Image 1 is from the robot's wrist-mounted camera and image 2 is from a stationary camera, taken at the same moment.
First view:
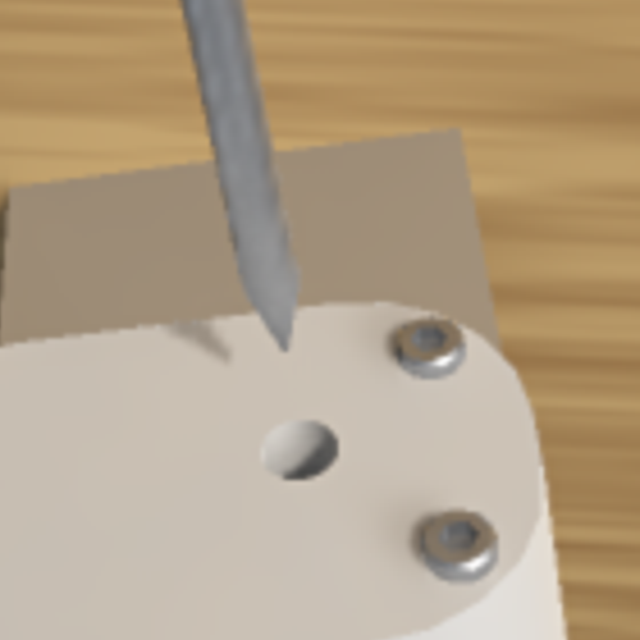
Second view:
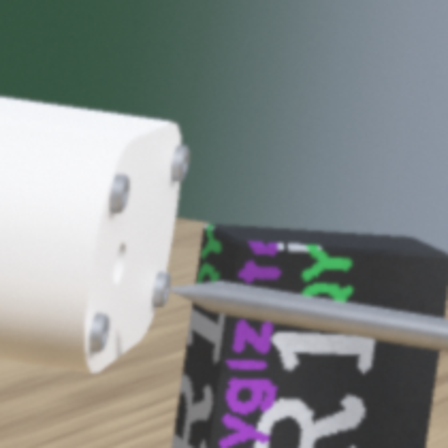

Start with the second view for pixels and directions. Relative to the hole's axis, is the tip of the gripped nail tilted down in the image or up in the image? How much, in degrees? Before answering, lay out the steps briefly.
Tip at (171, 289)
30 mm back along its center line: (430, 332)
If it were straight, that would be at (431, 327)
The difference has a component of 5.7 px down in the image
At about 8.94 px/mm, that's 5.7 / 8.94 = 0.6 mm
Its tail end leans asin(0.6 / 30) = 1° that way, so its tip points up in the image
=> 1 deg up
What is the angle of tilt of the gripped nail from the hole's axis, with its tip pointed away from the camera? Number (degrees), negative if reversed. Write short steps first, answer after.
If it were straight, the gripped nail would be seen about 80° from end-on
It's seen about 81° from end-on
Its tail end leans 81 - 80 = 1° away from the camera, so its tip points toward the camera
=> -1
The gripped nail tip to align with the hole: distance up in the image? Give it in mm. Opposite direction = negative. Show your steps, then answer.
Tip at (171, 289), hole at (119, 262)
Gap along the axis ≈ 6.3 mm
Pushed straight in, it lands at (117, 281)
Its miss has a component of 19.0 px down in the image
Scale that way ≈ 8.93 px/mm
Offset = 19.0 / 8.93 = 2.1 mm
=> 2.1
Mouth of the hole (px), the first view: (299, 449)
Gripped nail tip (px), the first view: (284, 348)
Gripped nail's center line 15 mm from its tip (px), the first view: (244, 153)
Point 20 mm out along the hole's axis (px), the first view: (249, 198)
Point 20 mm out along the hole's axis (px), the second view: (293, 287)
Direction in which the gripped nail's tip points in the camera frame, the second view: [-0.99, -0.16, 0.00]
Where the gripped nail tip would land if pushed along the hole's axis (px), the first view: (299, 422)
